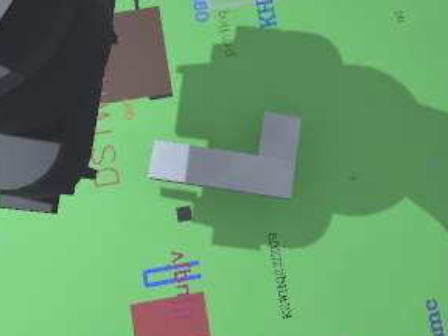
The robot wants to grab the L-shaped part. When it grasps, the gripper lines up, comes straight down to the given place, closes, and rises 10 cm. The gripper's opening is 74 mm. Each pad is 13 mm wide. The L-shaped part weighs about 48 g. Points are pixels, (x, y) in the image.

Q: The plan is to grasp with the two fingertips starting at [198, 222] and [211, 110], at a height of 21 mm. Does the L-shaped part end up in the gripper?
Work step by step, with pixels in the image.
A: Way in: clear.
Between the pads: nothing. They close 4 mm short of it.
Answer: No
